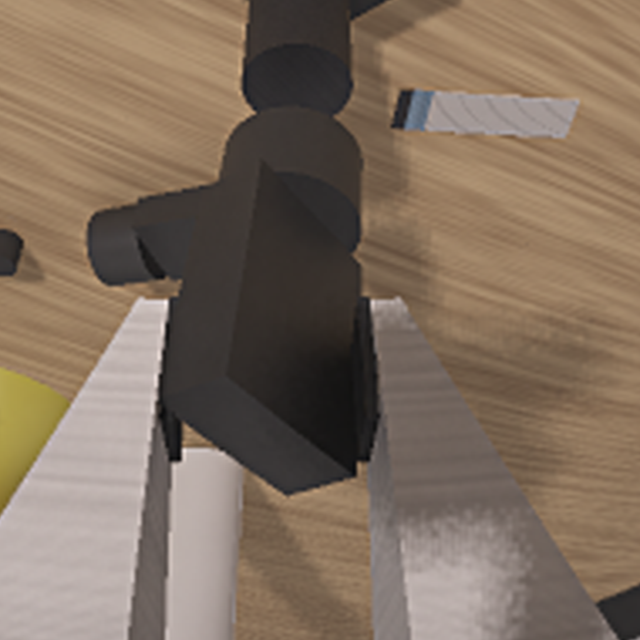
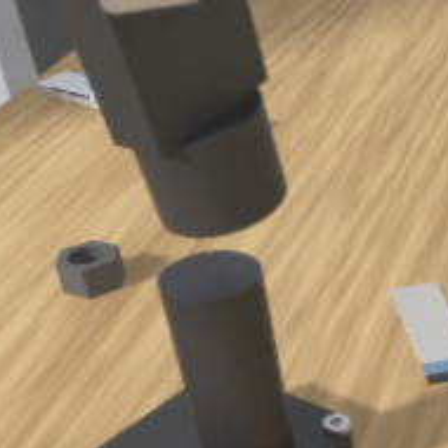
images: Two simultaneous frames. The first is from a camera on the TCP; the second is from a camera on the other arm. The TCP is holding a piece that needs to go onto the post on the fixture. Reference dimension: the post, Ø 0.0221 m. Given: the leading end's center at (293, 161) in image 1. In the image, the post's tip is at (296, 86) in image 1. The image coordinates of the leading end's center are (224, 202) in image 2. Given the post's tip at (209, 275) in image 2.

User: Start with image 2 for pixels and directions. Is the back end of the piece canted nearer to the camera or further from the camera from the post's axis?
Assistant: Nearer

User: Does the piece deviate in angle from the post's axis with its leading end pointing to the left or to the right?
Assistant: Right

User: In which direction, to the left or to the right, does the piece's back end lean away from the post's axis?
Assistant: Left

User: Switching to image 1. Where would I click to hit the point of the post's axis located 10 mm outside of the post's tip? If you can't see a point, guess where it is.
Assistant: (295, 122)

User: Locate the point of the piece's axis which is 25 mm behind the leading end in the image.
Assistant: (282, 255)

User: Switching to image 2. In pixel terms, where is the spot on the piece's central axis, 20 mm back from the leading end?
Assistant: (190, 103)

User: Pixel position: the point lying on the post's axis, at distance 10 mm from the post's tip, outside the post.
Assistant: (199, 229)

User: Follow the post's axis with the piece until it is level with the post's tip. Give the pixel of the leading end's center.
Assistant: (237, 270)

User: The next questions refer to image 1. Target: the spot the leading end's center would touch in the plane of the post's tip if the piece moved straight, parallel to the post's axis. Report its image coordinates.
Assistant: (294, 108)

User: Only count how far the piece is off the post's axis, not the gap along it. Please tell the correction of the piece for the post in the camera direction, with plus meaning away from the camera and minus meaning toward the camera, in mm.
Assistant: -5.9 mm

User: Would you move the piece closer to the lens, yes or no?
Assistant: Yes
